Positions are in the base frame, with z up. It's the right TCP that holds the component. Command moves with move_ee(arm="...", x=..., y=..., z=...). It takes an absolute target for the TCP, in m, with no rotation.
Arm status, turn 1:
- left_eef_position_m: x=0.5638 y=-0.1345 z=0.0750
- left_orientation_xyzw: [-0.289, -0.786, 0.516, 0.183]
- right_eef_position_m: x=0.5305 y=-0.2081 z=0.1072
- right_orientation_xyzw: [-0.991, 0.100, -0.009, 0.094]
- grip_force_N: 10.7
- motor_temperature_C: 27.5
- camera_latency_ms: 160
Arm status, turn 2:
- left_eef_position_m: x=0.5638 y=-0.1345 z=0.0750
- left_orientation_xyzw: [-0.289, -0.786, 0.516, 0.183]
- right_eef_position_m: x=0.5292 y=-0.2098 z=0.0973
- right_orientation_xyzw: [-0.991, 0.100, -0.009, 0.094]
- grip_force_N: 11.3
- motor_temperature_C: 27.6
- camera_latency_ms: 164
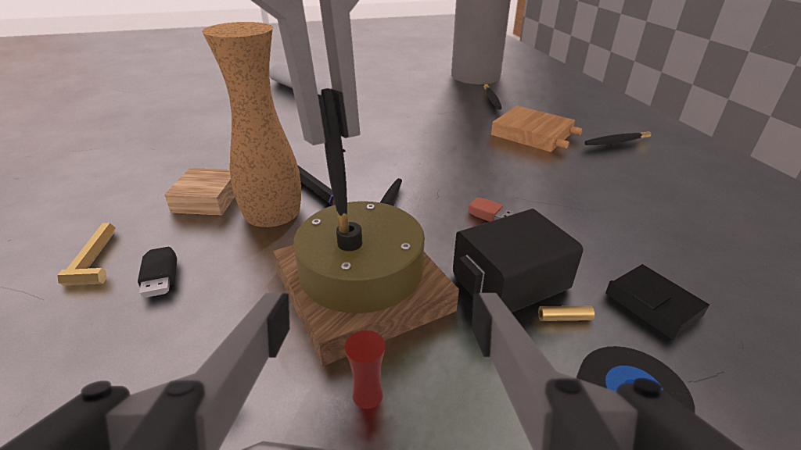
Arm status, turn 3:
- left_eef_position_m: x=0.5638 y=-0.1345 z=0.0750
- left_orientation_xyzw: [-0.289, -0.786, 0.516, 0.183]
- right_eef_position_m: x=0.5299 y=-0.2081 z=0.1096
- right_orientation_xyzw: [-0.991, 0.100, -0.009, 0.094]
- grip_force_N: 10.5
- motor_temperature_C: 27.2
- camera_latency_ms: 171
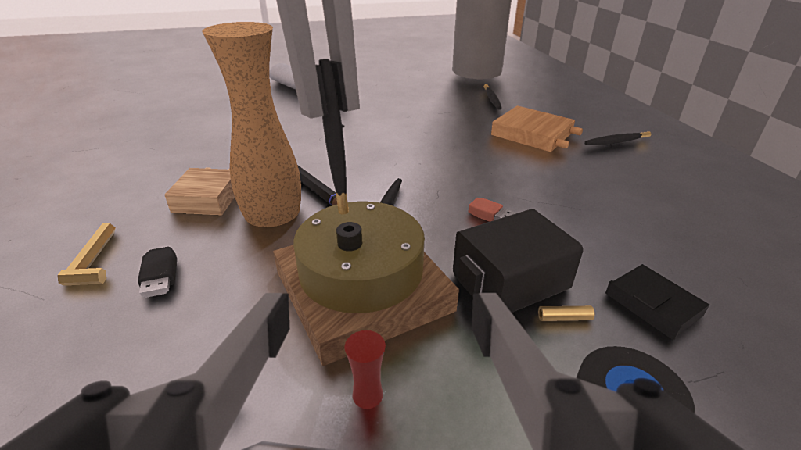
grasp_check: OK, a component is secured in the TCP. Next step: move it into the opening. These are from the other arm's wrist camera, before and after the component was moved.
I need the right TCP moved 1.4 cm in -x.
move_ee(arm="right", x=0.5159, y=-0.2081, z=0.1096)
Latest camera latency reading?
171 ms
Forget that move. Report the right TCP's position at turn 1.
x=0.5305 y=-0.2081 z=0.1072
